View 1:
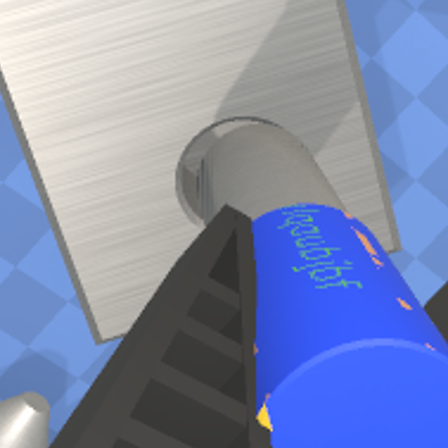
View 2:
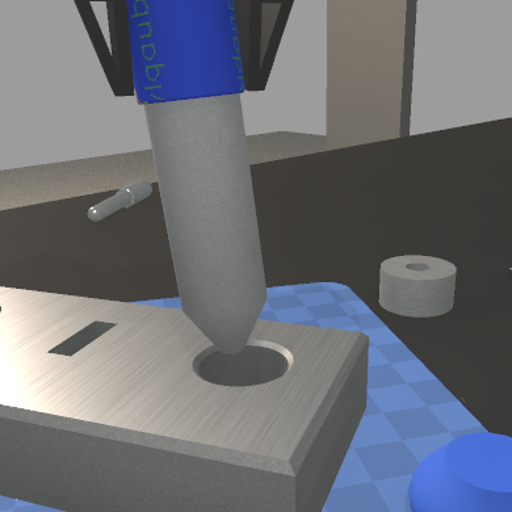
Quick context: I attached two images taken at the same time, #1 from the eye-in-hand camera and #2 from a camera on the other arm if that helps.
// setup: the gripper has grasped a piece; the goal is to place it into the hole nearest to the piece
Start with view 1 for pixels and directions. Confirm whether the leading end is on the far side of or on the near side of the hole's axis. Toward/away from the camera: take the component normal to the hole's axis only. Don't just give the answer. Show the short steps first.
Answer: View 1: leading end at (249, 162), hole at (242, 179)
View 2: leading end at (232, 348), hole at (243, 361)
Let g be the gap along the axis, d the offset away from view 1's camera, and s the offset to the right in view 1
s ≈ 2.3 mm
In view 1 it looks -2.7 mm out along the axis: 0.41 g + 0.91 d - 0.01 s = -2.7
In view 2 it looks 3.4 mm out along the axis: 0.89 g - 0.18 d + 0.43 s = 3.4
Solving: g = 1.9 mm, d = -3.8 mm
=> near side
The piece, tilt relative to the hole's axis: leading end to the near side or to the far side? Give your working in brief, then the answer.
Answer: If it were straight, the piece would be seen about 23° from end-on
It's seen about 17° from end-on
Its back end leans 23 - 17 = 6° to the near side, so its leading end points to the far side
=> far side
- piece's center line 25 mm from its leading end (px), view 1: (265, 202)
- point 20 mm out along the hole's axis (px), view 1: (255, 223)
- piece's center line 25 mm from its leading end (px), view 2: (217, 257)
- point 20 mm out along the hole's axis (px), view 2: (239, 289)
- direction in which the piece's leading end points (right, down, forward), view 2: [0.11, 0.93, 0.35]
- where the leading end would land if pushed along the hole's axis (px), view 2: (232, 355)
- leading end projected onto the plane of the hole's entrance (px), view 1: (247, 158)
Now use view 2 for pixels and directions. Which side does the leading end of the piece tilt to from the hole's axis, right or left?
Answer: right
